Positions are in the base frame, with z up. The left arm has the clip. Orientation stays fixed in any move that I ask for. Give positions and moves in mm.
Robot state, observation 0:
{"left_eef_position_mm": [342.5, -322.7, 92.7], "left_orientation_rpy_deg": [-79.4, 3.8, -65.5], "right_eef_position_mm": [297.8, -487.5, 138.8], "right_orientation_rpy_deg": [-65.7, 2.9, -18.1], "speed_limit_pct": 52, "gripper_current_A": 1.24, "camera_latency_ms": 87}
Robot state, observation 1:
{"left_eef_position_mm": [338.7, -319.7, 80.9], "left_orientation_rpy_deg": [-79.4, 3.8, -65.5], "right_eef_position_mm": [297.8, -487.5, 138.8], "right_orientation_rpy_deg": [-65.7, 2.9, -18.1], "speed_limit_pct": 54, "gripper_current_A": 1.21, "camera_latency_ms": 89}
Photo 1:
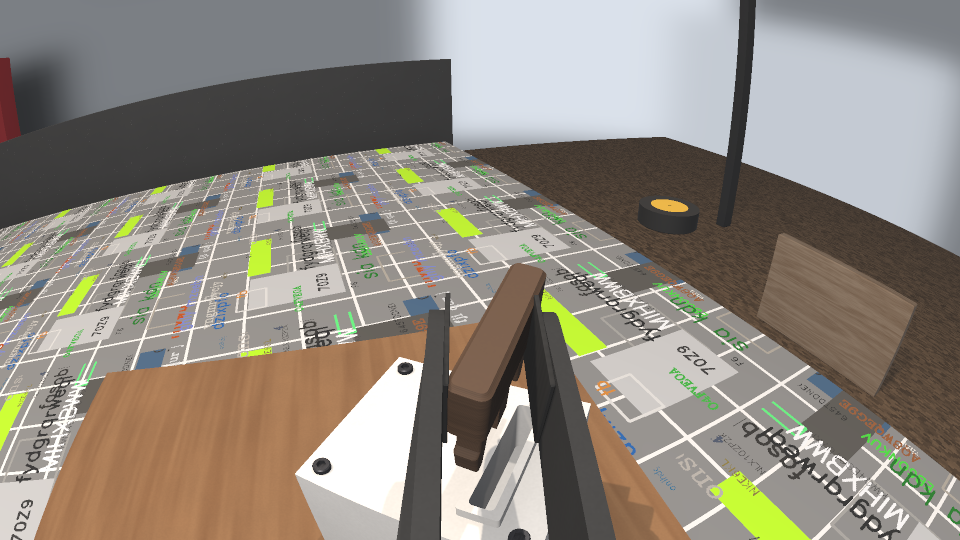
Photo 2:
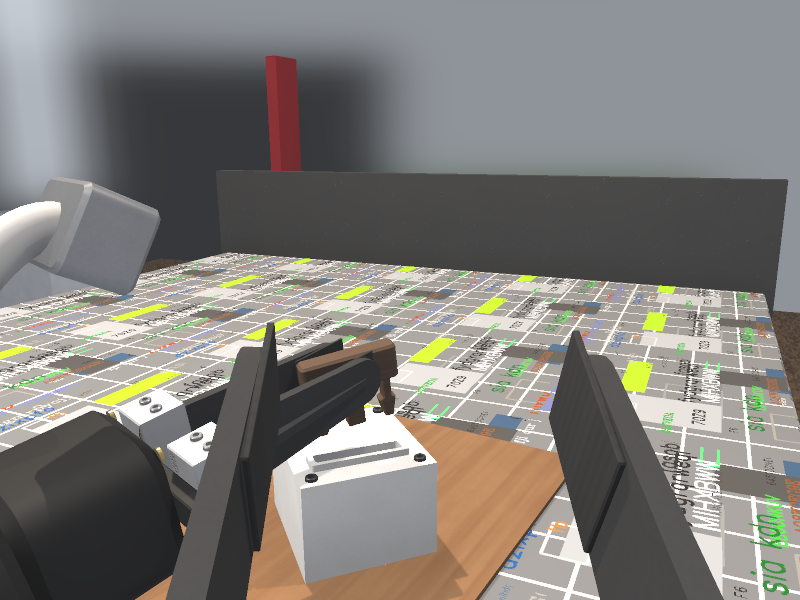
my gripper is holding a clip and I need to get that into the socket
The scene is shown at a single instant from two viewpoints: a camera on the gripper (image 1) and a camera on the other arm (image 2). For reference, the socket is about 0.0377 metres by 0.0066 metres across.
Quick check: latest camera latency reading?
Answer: 89 ms
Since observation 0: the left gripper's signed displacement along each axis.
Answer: [-3.8, 3.0, -11.8]
